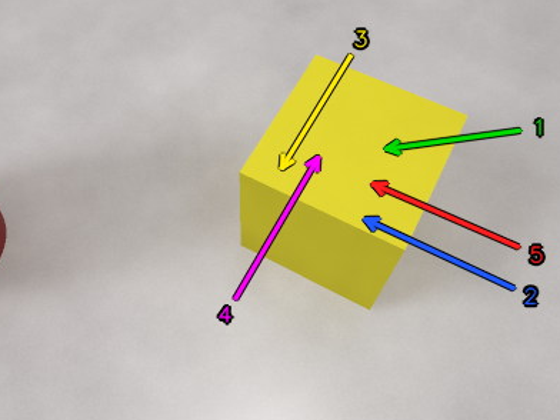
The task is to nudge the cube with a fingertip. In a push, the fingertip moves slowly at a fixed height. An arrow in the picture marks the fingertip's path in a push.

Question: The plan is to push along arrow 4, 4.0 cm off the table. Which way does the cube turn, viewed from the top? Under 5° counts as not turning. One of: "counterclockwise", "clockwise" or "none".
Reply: clockwise
